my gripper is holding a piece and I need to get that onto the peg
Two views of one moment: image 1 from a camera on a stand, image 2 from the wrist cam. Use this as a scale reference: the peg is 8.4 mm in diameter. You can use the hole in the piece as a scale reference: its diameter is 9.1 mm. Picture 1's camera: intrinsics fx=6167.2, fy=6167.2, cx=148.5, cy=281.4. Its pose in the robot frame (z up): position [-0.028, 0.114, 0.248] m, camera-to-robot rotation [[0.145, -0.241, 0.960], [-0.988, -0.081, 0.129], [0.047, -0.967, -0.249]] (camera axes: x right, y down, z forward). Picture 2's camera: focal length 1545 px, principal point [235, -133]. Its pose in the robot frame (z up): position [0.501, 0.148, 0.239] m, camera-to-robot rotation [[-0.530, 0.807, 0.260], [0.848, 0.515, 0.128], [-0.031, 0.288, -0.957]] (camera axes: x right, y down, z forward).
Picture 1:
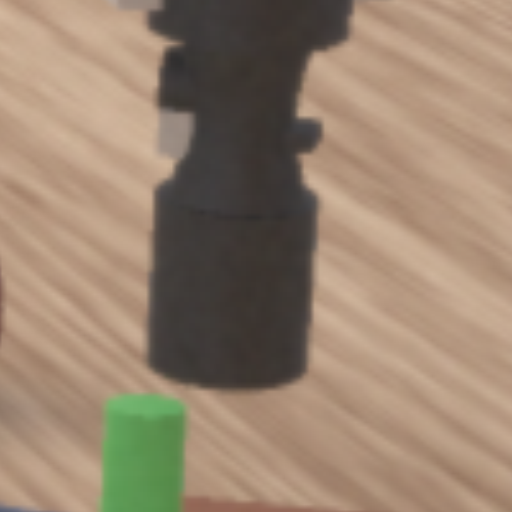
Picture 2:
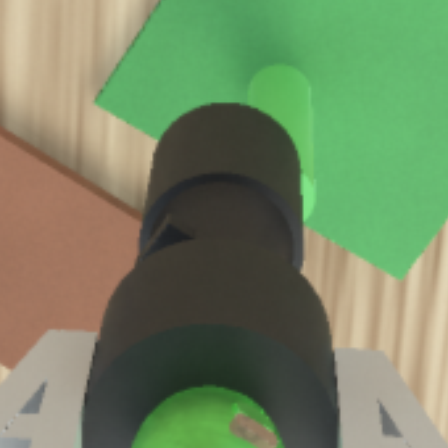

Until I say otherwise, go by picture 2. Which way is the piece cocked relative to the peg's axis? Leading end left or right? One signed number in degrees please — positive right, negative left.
-1

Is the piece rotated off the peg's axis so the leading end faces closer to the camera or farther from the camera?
Farther

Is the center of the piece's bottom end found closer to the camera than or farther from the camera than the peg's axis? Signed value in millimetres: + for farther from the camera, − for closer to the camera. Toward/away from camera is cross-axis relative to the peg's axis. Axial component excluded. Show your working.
Picture 2: leading end at [226, 170], peg at [278, 198]
Picture 1: leading end at [226, 366], peg at [146, 405]
Let g be the gap along the axis, d the offset away from picture 2's camera, and s the offset to the right in picture 2
s ≈ -6.1 mm
In picture 2 it looks -2.9 mm out along the axis: 0.48 g + 0.88 d + 0.03 s = -2.9
In picture 1 it looks 4.3 mm out along the axis: 0.96 g + 0.25 d - 0.1 s = 4.3
Solving: g = 5.4 mm, d = -6.0 mm
=> -6.0

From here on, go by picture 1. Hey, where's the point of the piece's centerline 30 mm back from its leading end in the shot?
[244, 82]

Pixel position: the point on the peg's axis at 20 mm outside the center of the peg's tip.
[155, 215]

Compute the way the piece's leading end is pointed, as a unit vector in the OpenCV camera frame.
[-0.06, 0.95, 0.30]

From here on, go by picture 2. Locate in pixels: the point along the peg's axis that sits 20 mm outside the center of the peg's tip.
[277, 293]

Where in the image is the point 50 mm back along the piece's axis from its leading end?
[209, 439]

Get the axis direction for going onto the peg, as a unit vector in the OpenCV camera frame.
[0.03, -0.29, 0.96]

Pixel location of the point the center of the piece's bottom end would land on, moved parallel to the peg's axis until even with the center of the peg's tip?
[227, 148]

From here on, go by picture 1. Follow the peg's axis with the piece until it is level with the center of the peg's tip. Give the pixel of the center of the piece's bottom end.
[223, 417]
